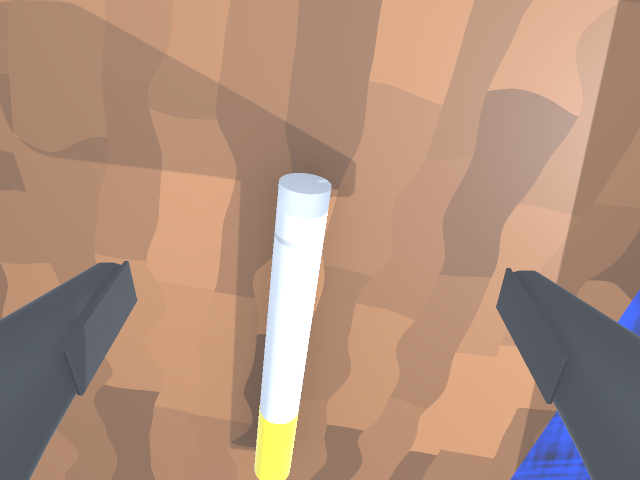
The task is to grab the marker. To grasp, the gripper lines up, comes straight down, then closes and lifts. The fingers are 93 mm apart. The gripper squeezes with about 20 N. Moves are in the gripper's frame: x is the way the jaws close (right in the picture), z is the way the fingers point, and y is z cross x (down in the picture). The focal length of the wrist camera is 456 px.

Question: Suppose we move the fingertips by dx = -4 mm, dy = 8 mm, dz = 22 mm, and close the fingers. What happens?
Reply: The fingers miss it, and close on air.

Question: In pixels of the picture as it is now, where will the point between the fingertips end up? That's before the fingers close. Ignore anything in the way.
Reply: [304, 263]
